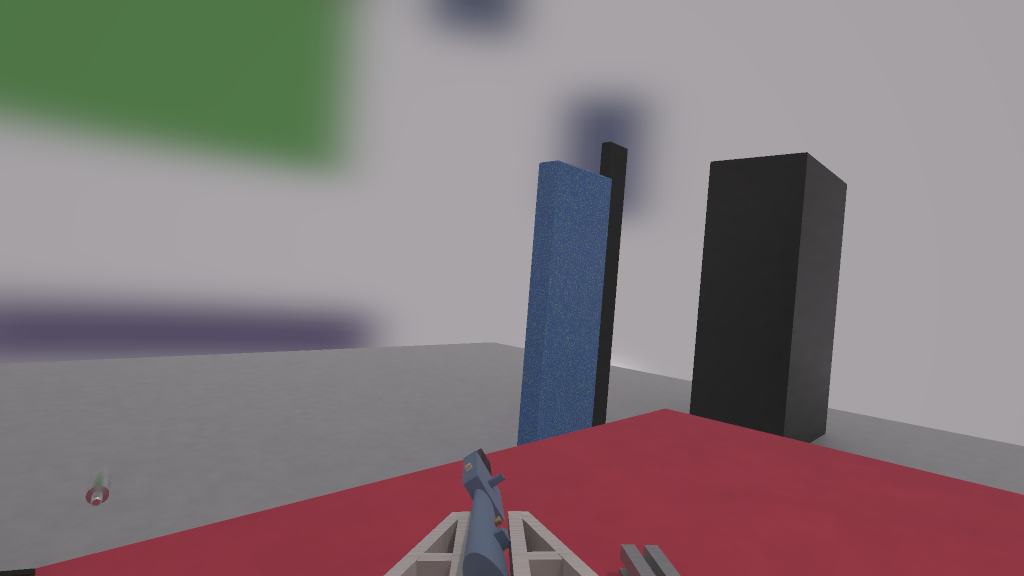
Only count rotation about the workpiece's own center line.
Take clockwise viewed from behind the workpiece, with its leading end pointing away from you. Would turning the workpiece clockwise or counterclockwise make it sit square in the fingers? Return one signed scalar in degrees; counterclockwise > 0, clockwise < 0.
-30.7
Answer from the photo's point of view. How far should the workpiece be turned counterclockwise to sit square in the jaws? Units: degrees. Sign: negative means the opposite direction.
-30.7
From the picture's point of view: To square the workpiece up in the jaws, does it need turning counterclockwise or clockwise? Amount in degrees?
Clockwise, 30.7°
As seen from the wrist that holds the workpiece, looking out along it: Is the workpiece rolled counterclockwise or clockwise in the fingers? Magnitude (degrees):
Counterclockwise, 30.7°
